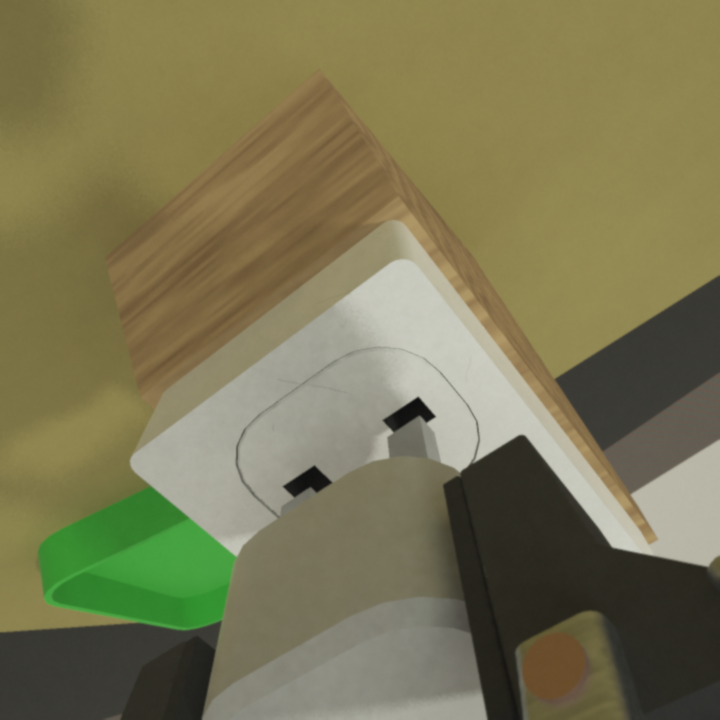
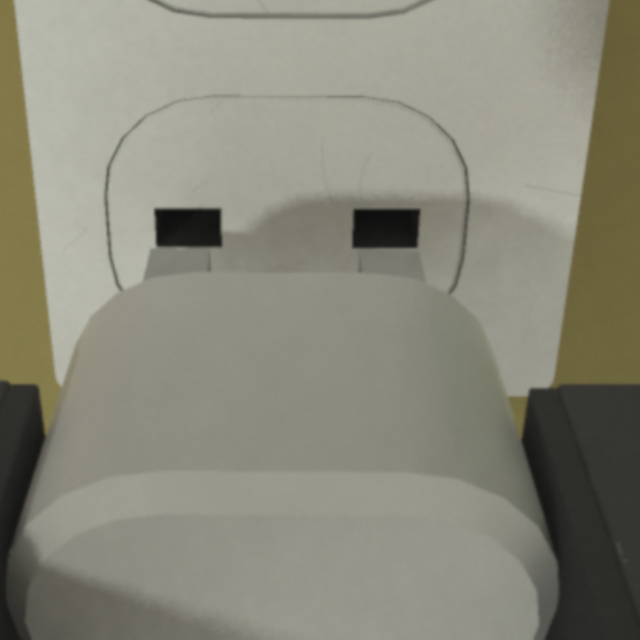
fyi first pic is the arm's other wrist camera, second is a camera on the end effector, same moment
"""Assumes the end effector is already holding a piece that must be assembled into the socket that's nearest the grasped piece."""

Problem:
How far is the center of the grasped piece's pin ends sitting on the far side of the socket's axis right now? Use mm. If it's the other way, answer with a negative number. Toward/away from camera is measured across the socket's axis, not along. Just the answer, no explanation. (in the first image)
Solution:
-0.9

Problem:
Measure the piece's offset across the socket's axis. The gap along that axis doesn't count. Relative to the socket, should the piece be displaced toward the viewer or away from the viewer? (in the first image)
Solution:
Away from the viewer
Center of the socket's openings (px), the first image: (357, 452)
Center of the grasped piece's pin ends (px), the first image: (355, 468)
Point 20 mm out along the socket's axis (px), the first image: (359, 536)
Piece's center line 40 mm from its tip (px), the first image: (361, 699)
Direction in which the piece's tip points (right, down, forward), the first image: [-0.02, -0.46, 0.89]
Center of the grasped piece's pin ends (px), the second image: (284, 262)
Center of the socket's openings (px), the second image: (287, 228)
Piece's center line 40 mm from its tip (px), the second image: (282, 588)
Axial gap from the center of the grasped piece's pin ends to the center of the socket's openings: 5.5 mm
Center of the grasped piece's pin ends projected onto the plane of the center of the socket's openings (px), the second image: (284, 235)
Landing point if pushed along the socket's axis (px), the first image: (355, 448)
